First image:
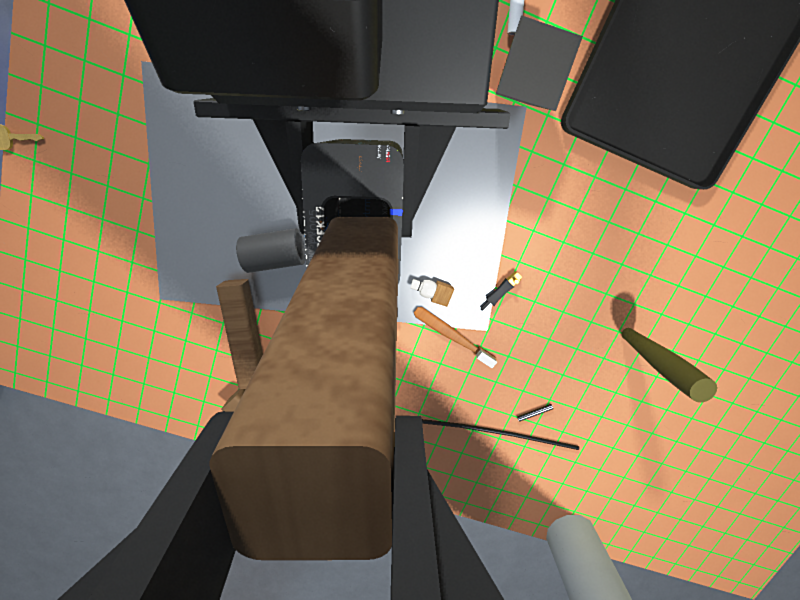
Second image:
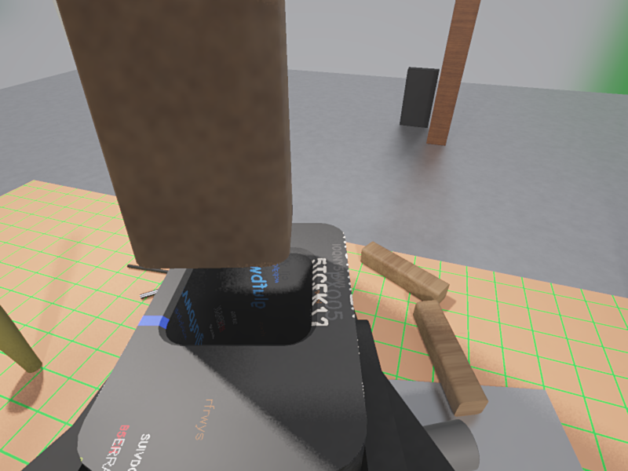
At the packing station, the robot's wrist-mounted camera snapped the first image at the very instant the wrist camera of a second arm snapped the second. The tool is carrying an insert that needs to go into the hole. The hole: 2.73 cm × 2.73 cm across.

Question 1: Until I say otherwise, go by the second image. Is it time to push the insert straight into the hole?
Not yet. Swing the insert's back end 5 deg to the near side, pivoting on its tip. Move the insert 2.4 mm right and 5.2 mm to the near side. Then slide it straight in.
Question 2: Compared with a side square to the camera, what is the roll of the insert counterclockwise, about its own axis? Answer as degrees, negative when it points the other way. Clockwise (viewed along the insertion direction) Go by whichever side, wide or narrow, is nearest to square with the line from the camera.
-15
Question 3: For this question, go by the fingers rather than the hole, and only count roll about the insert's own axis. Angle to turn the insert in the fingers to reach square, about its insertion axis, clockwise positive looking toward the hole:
+2°
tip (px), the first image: [364, 250]
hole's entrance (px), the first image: [357, 232]
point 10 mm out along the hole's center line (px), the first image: [354, 238]
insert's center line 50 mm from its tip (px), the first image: [350, 310]
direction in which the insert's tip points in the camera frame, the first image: [0.00, -0.47, 0.88]
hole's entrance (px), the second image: [246, 288]
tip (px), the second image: [224, 230]
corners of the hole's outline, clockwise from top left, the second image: [199, 249], [313, 249], [311, 341], [155, 341]
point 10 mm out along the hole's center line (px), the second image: [240, 249]
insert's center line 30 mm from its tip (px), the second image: [199, 60]
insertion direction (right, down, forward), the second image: [0.00, 0.82, 0.57]
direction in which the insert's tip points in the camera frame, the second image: [0.00, 0.87, 0.49]
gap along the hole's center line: 11.4 mm
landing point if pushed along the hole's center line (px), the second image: [232, 274]
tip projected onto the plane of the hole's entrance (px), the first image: [366, 243]
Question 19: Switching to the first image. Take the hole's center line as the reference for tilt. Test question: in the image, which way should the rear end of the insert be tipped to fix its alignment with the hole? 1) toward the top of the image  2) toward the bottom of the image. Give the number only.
1
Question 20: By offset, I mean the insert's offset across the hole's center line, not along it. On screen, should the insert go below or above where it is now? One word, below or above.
above
